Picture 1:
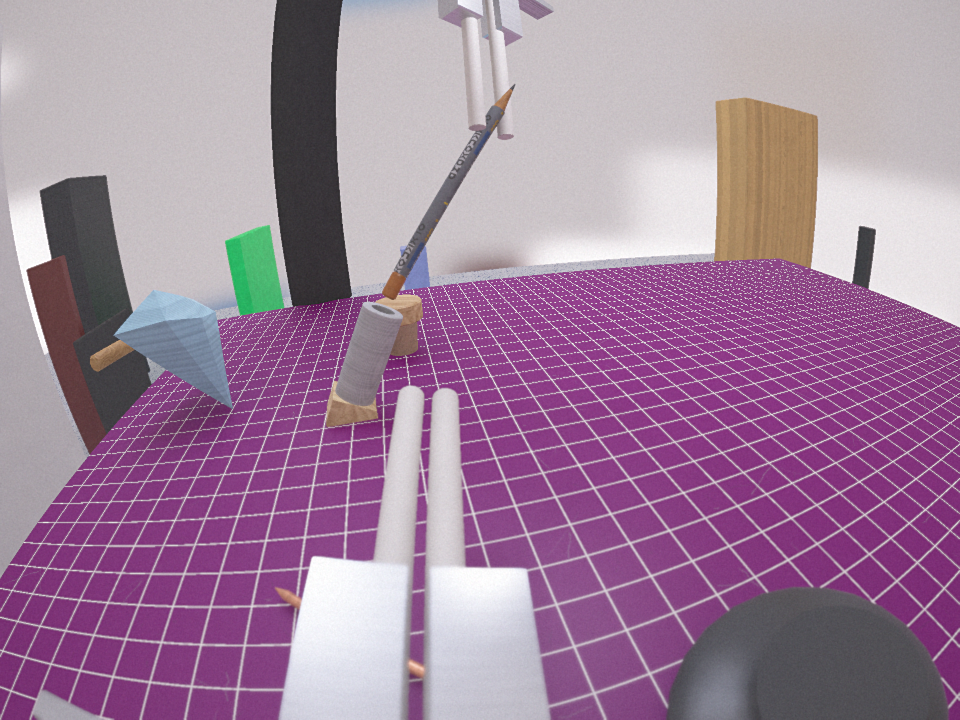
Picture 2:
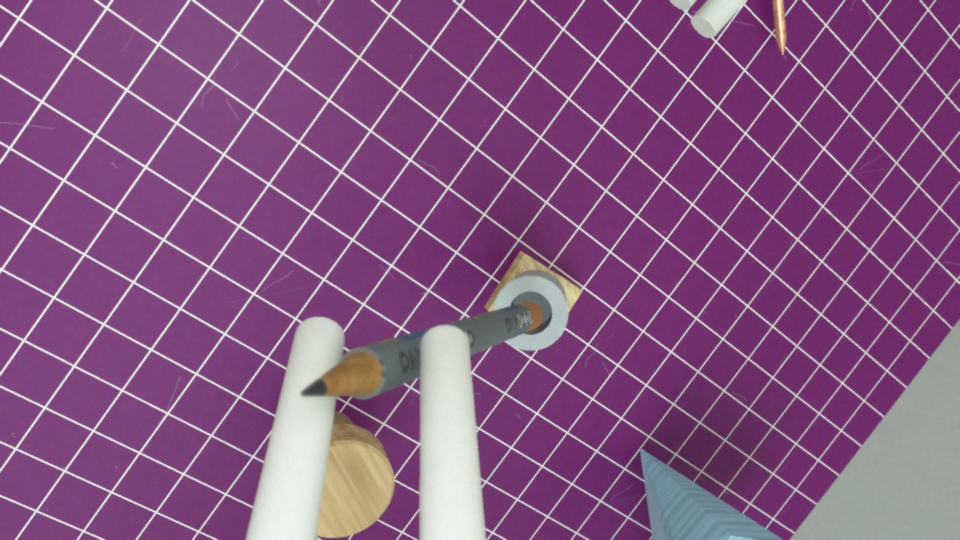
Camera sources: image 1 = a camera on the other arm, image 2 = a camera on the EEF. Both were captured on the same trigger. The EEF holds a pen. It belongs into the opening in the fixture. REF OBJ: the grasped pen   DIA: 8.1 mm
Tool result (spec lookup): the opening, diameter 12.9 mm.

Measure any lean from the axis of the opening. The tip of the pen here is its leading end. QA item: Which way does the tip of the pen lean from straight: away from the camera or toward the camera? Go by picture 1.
The tip leans 7° toward the camera.
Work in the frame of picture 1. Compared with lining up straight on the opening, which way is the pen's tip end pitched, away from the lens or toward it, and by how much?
Toward the lens, 7°
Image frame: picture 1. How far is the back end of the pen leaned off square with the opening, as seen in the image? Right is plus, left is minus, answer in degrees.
9°
